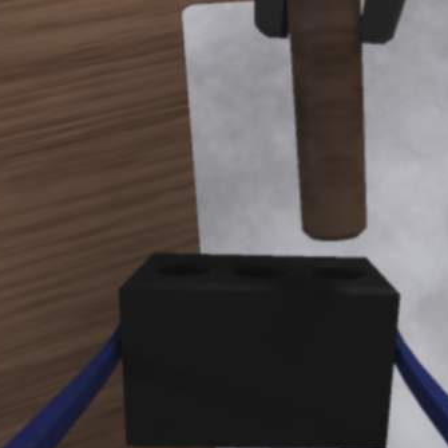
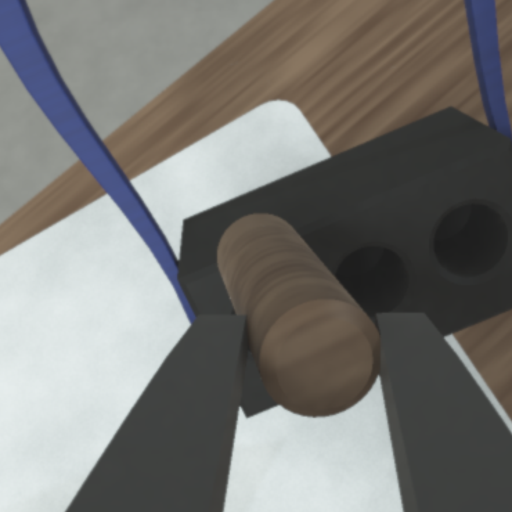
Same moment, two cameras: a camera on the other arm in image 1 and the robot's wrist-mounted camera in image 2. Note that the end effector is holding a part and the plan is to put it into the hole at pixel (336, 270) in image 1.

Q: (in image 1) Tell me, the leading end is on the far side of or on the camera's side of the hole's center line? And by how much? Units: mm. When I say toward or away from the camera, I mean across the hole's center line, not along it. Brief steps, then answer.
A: Image 1: leading end at [334, 235], hole at [336, 270]
Image 2: leading end at [258, 253], hole at [273, 325]
Let g be the gap along the axis, d the offset away from image 1's camera, and s the offset to the right in image 1
s ≈ -1.1 mm
In image 1 it looks 9.5 mm out along the axis: 0.96 g + 0.26 d = 9.5
In image 2 it looks -15.2 mm out along the axis: 0.38 g + 0.92 d + 0.05 s = -15.2
Solving: g = 16.2 mm, d = -23.1 mm
Answer: Camera's side, 23.1 mm

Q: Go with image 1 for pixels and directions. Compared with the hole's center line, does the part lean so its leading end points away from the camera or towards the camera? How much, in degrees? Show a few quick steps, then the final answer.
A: If it were straight, the part would be seen about 79° from end-on
It's seen about 77° from end-on
Its tail end leans 79 - 77 = 2° towards the camera, so its leading end points away from the camera
Answer: Away, 2 degrees

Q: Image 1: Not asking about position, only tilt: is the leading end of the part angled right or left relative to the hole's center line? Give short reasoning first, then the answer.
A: Leading end at [334, 235]
50 mm back along its center line: [325, 38]
If it were straight, that would be at [345, 38]
The difference has a component of 20.3 px left
At about 4.07 px/mm, that's 20.3 / 4.07 = 5.0 mm
Its tail end leans asin(5.0 / 50) = 6° that way, so its leading end points right
Answer: Right
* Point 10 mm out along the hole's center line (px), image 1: [337, 240]
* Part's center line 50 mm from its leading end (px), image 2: [305, 331]
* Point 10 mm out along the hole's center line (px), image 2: [276, 342]
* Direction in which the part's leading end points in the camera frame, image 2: [-0.20, -0.31, 0.93]
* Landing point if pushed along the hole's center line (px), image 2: [254, 231]
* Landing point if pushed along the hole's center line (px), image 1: [331, 291]

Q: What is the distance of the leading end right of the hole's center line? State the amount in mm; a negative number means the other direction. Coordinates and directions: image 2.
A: -0.3
